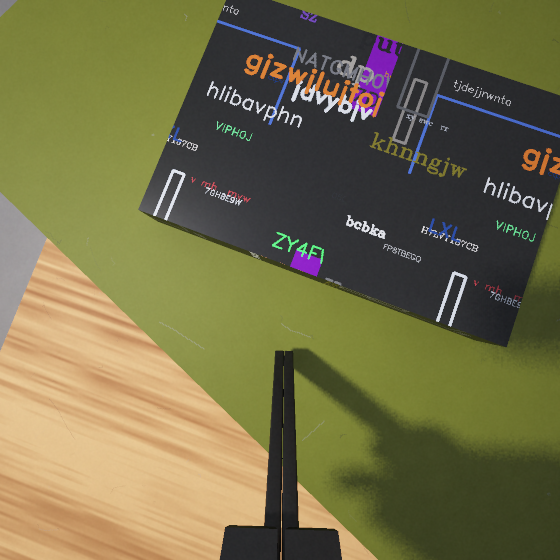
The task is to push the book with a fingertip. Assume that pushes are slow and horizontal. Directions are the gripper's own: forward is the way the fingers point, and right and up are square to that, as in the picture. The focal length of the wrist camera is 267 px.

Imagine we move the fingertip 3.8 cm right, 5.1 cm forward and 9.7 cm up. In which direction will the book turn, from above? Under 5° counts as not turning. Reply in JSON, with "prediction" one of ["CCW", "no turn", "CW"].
{"prediction": "no turn"}

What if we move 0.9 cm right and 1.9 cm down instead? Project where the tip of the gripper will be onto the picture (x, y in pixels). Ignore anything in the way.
(297, 381)

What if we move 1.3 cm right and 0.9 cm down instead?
(306, 368)
